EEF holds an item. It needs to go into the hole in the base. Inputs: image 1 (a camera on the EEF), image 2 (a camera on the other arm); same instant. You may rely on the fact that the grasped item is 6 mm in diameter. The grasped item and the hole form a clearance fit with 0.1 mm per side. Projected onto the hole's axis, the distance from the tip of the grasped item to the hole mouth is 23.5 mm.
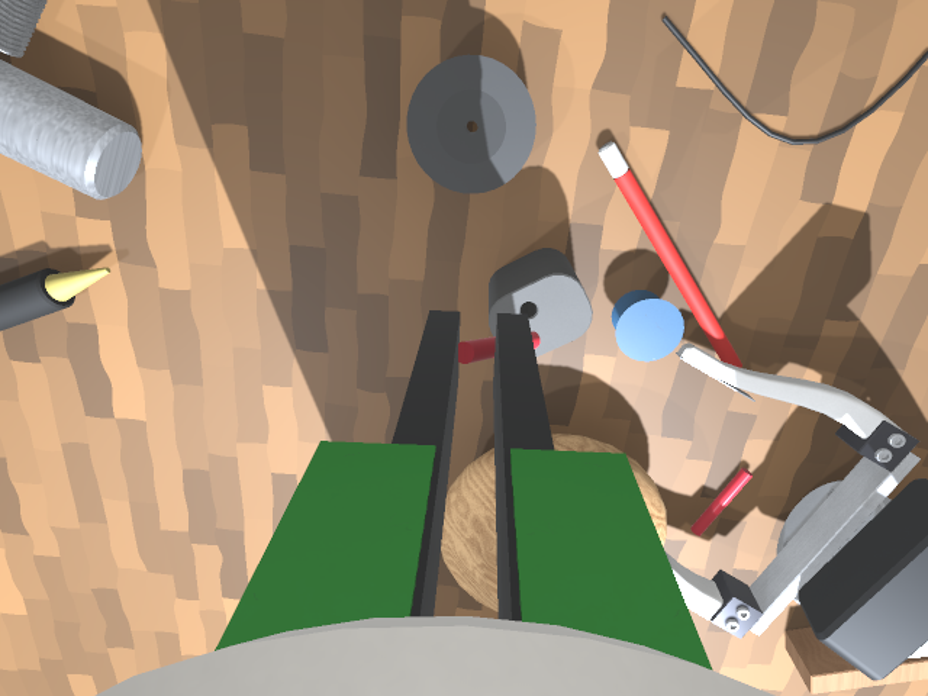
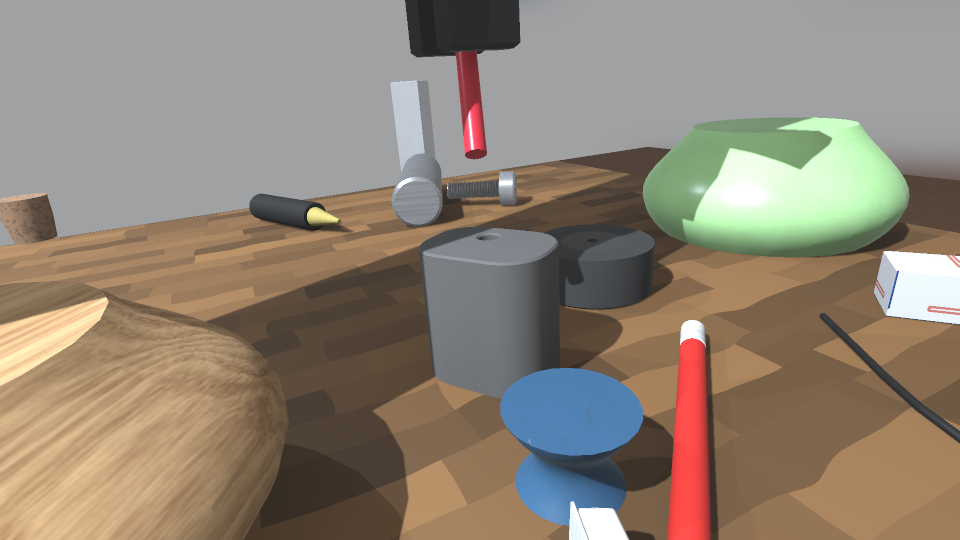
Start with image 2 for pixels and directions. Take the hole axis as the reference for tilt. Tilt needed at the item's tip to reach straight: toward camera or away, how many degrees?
Away, 34°
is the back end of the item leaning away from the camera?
yes
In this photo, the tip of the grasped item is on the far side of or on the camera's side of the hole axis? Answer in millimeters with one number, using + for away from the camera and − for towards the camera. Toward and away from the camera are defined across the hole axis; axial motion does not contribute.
-0.6
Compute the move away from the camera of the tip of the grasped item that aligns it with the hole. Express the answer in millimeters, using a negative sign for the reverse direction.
0.6
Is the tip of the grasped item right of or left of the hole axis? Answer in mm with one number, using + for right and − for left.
-2.0
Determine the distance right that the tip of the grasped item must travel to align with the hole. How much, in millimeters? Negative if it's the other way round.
2.0
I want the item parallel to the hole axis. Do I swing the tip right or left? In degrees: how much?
2 deg left
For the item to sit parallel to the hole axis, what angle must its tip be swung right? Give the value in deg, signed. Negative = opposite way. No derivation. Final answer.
-2
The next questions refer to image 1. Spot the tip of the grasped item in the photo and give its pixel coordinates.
(532, 340)
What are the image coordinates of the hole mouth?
(528, 310)
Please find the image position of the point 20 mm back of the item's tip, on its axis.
(504, 345)
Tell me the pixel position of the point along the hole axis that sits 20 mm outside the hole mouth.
(533, 330)
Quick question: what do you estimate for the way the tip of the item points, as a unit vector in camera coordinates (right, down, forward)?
[0.49, -0.07, 0.87]
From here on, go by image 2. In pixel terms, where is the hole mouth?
(488, 236)
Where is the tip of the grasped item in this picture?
(476, 154)
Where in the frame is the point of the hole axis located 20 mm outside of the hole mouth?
(484, 166)
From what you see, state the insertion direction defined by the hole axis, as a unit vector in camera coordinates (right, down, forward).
[0.07, 0.93, 0.36]
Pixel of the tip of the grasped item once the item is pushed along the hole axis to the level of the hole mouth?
(481, 237)
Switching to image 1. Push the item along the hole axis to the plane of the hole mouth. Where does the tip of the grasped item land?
(527, 315)
